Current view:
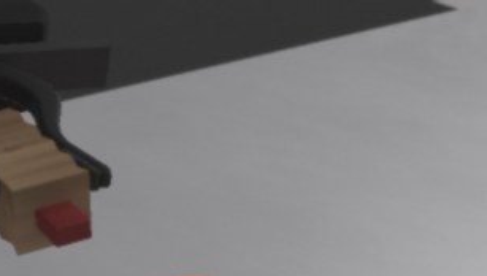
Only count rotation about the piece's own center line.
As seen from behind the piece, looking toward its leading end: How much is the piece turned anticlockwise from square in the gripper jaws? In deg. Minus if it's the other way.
-12.0
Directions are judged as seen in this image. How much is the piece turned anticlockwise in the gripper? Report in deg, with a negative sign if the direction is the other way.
12.0
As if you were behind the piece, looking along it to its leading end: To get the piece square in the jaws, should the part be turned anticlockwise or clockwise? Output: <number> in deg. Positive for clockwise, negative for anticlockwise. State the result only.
-12.0
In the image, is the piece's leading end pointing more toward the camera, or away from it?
toward
